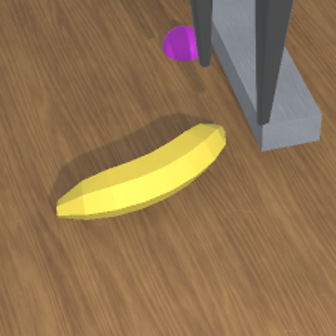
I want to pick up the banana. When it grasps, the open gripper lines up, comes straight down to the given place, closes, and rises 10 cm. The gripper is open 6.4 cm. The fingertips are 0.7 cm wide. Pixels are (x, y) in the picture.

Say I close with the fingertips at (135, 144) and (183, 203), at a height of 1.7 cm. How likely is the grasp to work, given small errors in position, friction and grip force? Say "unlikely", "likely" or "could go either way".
could go either way
